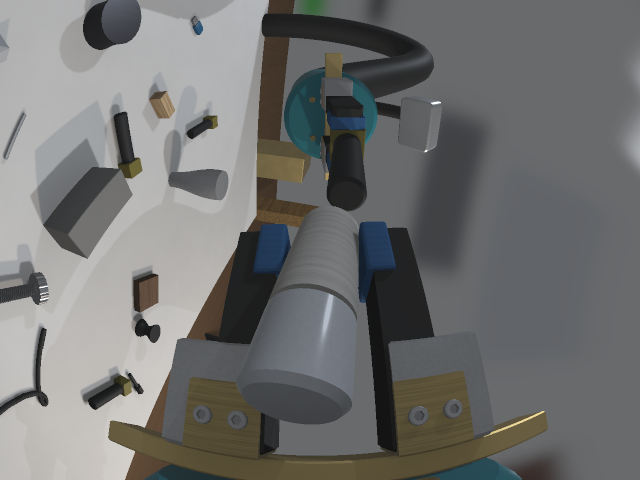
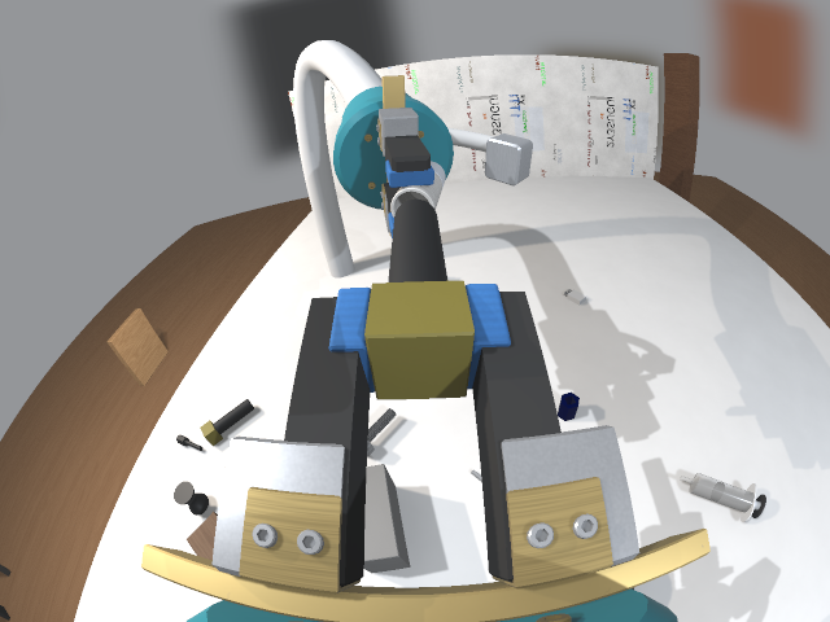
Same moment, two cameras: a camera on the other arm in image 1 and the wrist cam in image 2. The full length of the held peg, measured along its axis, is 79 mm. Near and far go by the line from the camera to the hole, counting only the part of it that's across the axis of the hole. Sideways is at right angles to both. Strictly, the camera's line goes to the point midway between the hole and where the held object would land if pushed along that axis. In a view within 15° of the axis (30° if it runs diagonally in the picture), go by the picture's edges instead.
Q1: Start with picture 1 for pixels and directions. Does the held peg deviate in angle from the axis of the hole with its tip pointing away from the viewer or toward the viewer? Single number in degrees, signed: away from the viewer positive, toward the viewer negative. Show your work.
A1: Tip at (346, 196)
50 mm back along its center line: (347, 152)
If it were straight, that would be at (350, 166)
The difference has a component of 14.1 px toward the viewer
At about 1.66 px/mm, that's 14.1 / 1.66 = 8.5 mm
Its back end leans asin(8.5 / 50) = 10° that way, so its tip points away from the viewer
=> +10
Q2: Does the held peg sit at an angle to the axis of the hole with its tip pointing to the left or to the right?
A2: right
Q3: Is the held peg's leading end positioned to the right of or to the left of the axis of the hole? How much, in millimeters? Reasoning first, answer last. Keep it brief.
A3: Tip at (346, 196), hole at (329, 232)
Gap along the axis ≈ 21.9 mm
Pushed straight in, it lands at (343, 219)
Its miss has a component of 11.7 px to the right
Scale that way ≈ 2.94 px/mm
Offset = 11.7 / 2.94 = 4.0 mm
=> 4.0 mm right
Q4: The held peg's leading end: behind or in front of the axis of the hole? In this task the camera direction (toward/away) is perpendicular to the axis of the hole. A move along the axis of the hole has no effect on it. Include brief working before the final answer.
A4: Picture 1: tip at (346, 196), hole at (329, 232)
Picture 2: tip at (415, 217), hole at (412, 209)
Let g be the gap along the axis, d the offset away from picture 1's camera, and s the offset to the right in picture 1
s ≈ 4.0 mm
In picture 1 it looks 16.1 mm out along the axis: 0.49 g - 0.87 d + 0.04 s = 16.1
In picture 2 it looks 2.3 mm out along the axis: 0.38 g + 0.5 d - 0.78 s = 2.3
Solving: g = 22.0 mm, d = -5.9 mm
=> in front
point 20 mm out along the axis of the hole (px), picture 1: (334, 209)
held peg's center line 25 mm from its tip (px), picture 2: (416, 247)
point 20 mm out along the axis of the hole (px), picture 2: (403, 225)
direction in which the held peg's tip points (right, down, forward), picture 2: [-0.01, -0.64, 0.77]
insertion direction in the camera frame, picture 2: [0.17, -0.60, 0.78]
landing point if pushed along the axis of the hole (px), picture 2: (423, 200)
